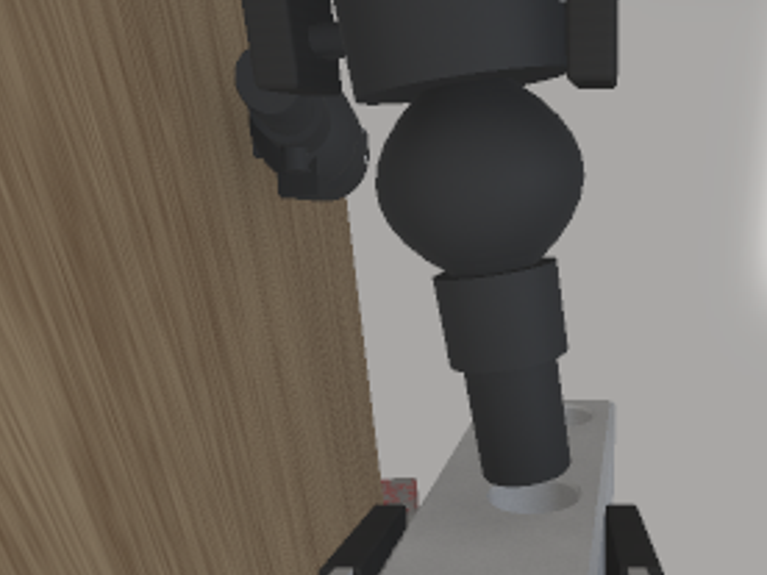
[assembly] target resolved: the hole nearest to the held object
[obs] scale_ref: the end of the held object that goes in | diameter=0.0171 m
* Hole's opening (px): (534, 493)
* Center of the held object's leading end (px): (527, 470)
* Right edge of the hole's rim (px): (578, 492)
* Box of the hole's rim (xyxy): [490, 477, 578, 512]
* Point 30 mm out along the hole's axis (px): (529, 340)
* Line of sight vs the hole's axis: 67 degrees
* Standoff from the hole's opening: 5.8 mm
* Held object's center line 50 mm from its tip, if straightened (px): (517, 181)
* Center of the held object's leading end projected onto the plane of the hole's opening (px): (528, 498)

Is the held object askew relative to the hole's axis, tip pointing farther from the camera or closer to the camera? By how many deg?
Closer, 1 degree

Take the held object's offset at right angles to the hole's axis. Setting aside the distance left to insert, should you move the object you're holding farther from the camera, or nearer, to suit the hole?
Farther

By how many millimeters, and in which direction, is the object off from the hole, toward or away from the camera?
2.1 mm toward the camera

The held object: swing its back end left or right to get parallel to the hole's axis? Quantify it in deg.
Right, 7 degrees

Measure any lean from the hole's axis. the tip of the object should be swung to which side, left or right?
left
